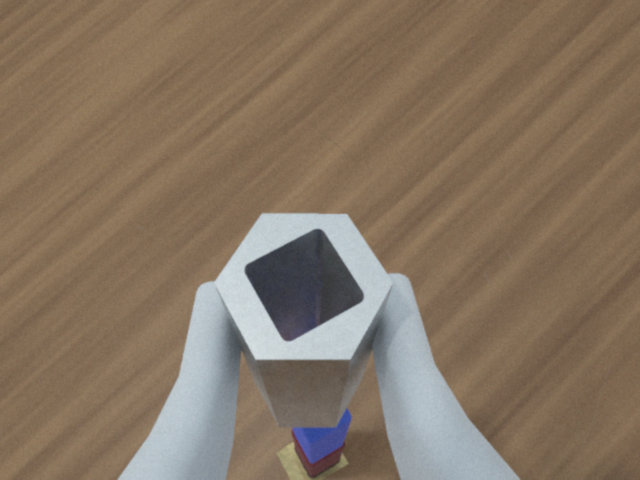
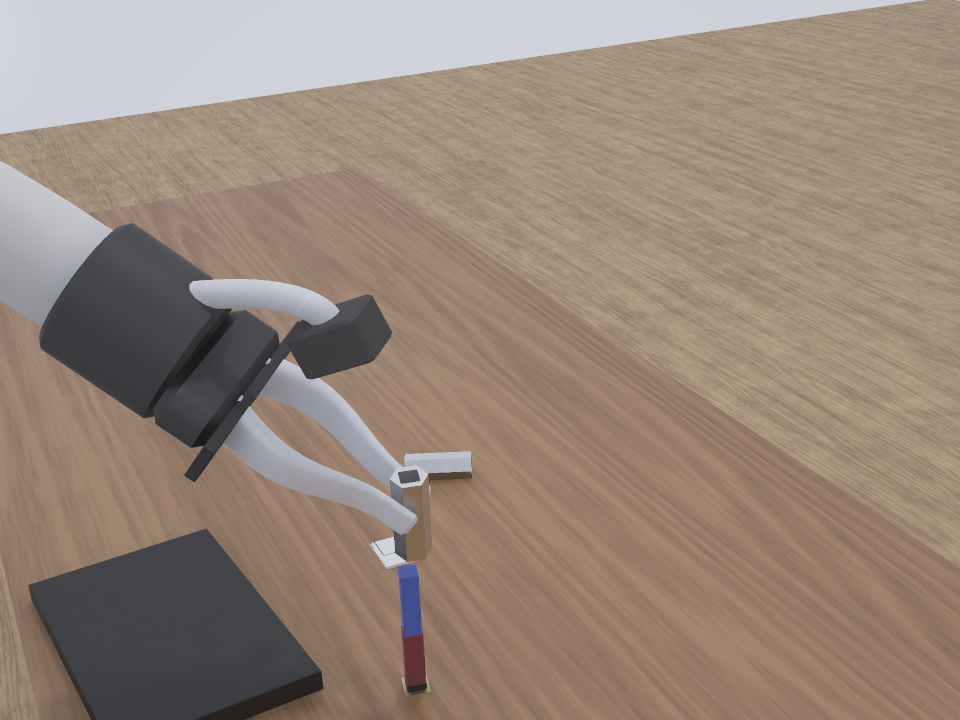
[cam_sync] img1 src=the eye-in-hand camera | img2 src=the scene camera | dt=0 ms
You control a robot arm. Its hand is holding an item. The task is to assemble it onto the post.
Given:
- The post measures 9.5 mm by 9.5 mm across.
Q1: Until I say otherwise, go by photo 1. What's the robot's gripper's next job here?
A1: Shift the item 2 mm right and 3 mm down in the image. Then guide it straight on.
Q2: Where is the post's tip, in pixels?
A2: [319, 409]
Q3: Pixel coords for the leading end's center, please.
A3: [307, 378]
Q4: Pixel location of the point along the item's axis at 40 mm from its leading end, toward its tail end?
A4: [304, 304]
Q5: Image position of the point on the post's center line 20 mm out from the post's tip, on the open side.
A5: [320, 387]
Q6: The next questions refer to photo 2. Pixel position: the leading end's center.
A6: [413, 550]
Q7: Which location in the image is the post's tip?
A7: [408, 571]
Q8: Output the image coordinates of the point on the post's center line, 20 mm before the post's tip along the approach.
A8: [406, 541]
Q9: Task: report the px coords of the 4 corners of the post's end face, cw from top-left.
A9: [397, 567], [415, 564], [418, 576], [400, 579]
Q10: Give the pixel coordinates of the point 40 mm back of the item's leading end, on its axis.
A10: [409, 487]
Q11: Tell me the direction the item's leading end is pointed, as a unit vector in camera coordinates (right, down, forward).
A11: [0.02, 0.85, 0.53]
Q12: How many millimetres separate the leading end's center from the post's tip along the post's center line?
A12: 13 mm
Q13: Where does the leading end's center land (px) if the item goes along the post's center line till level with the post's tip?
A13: [415, 570]
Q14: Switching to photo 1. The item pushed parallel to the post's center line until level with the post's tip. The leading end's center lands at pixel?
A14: [308, 393]
